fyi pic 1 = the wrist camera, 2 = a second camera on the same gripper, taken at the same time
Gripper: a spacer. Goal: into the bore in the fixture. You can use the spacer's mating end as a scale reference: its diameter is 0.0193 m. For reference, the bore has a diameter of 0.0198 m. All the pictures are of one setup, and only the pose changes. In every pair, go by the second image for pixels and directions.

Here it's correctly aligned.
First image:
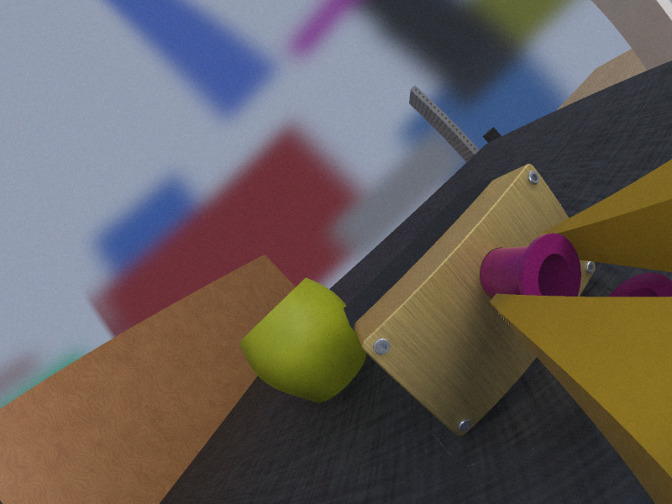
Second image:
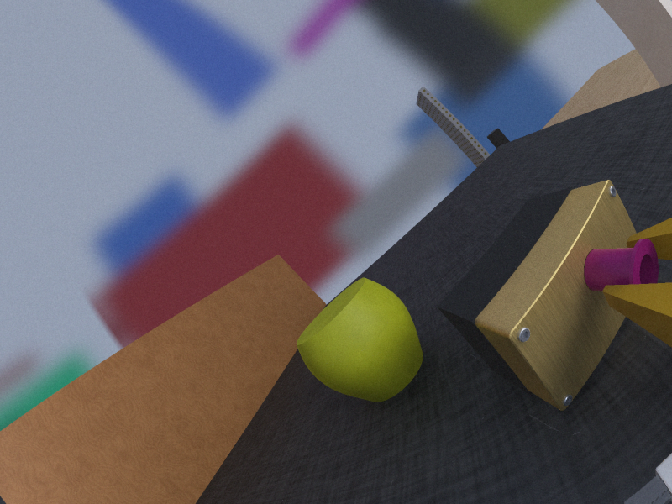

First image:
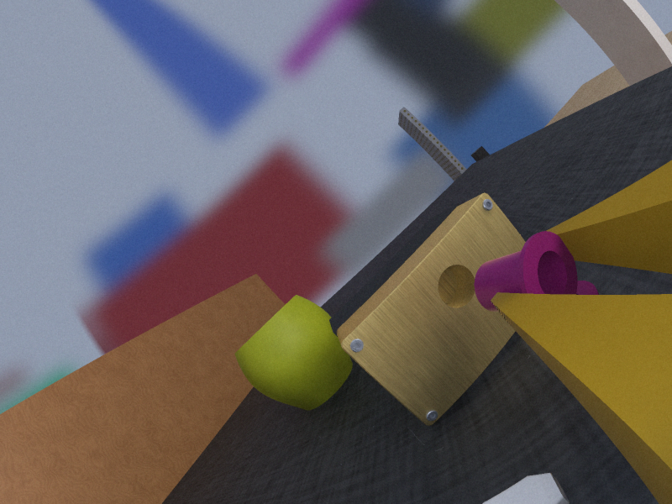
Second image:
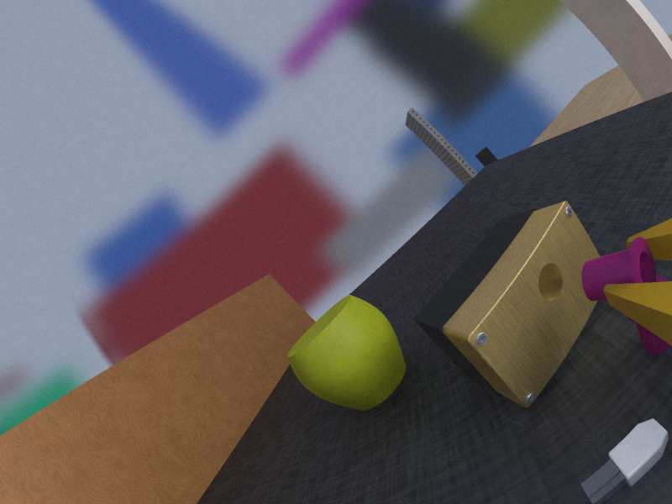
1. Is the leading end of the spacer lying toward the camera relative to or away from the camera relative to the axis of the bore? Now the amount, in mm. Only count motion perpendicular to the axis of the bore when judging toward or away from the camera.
1.9 mm away
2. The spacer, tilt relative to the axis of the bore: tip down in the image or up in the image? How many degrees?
6.8° down

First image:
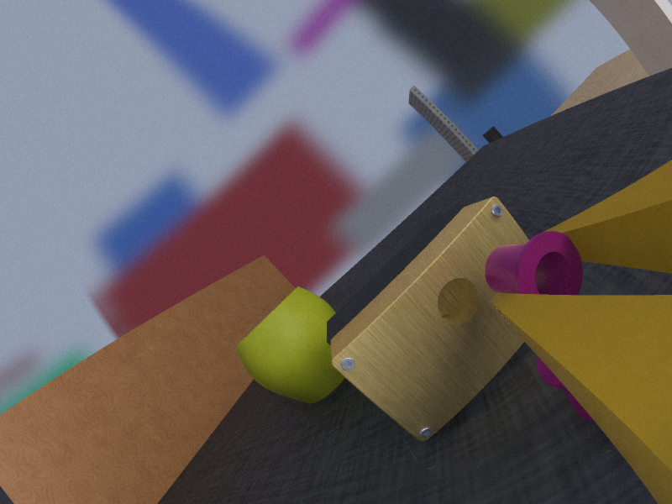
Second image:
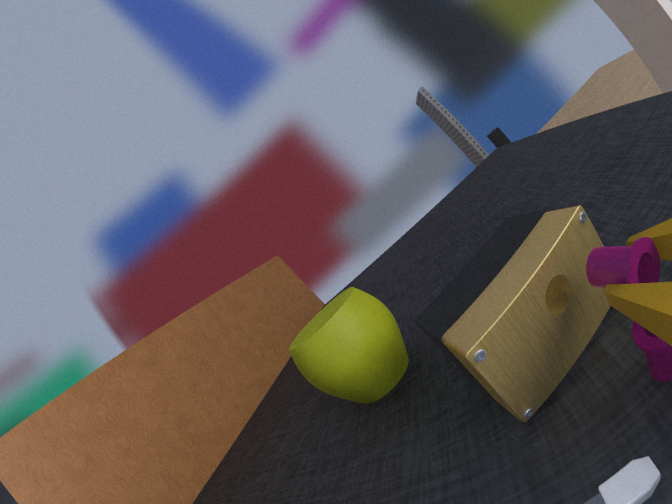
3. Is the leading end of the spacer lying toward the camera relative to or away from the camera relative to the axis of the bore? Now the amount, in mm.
11.3 mm away
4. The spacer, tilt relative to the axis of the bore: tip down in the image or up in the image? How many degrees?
1.4° up

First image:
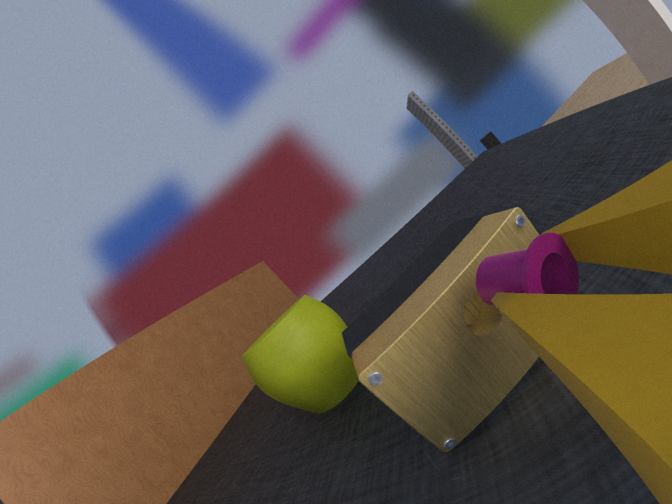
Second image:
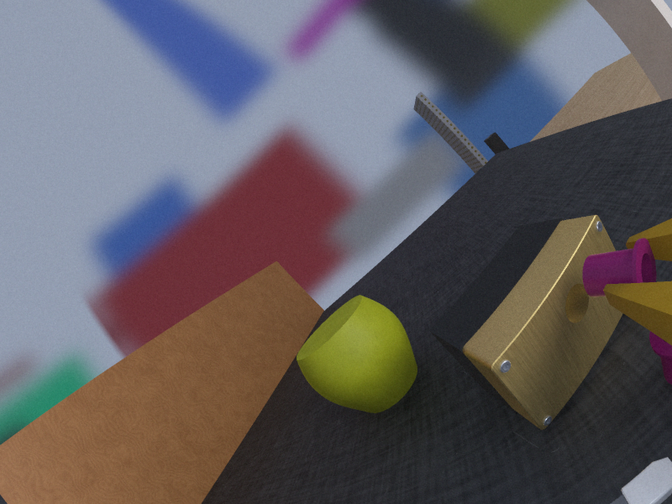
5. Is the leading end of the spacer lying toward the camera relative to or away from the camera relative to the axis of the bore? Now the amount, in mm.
4.5 mm toward
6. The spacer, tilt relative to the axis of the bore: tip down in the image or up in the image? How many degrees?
5.5° down
